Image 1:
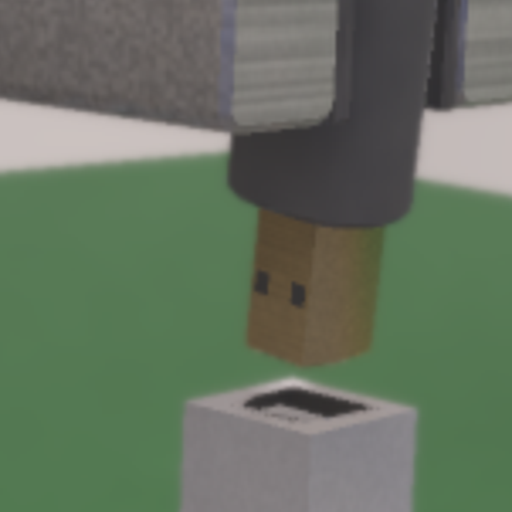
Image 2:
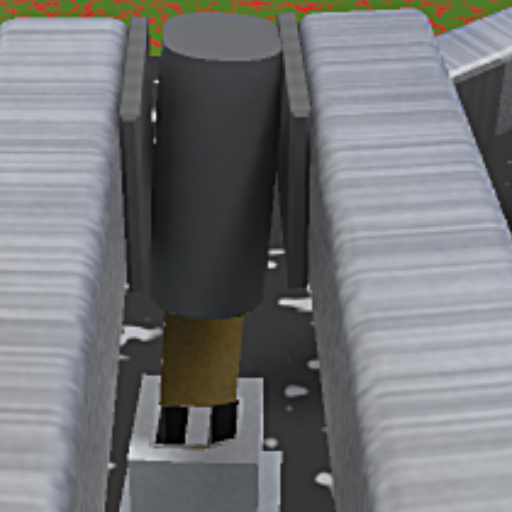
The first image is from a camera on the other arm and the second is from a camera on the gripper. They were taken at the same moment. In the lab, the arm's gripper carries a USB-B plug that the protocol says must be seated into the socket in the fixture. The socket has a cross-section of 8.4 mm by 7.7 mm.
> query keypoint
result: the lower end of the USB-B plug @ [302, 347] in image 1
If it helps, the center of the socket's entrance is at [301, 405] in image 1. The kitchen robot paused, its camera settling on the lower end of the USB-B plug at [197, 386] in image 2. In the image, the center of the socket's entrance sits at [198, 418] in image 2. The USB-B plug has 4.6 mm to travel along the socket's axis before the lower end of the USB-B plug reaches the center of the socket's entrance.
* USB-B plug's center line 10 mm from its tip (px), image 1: [315, 226]
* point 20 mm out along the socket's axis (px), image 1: [312, 151]
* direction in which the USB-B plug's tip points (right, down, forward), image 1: [-0.12, 0.94, 0.31]
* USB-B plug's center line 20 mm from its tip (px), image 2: [210, 210]
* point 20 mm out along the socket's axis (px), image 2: [194, 263]
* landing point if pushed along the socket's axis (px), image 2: [198, 419]
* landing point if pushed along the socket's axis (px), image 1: [299, 404]

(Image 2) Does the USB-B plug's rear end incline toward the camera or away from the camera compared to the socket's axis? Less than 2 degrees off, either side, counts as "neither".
away

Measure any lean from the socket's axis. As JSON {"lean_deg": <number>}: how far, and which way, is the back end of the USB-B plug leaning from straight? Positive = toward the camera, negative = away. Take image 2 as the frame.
{"lean_deg": -8}

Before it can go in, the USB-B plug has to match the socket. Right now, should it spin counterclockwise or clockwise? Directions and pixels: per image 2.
clockwise

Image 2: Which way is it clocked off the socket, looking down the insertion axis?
Counterclockwise
